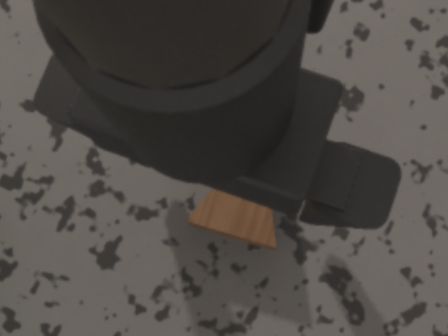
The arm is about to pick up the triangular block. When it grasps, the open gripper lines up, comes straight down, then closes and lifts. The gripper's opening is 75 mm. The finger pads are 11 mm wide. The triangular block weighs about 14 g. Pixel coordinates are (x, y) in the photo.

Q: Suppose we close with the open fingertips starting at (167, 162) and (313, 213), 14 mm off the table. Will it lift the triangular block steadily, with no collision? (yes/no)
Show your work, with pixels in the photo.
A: Way in: clear.
The fingers overlap it by 7 mm from their tips.
Width at the pads: 27 mm
Once gripped, the pads press on it about 25° from head-on.
Weight: about 14 g
Center of mass: (241, 202), 6 mm horizontally from the middle of where it's gripped
The pads can hold that.
Answer: yes
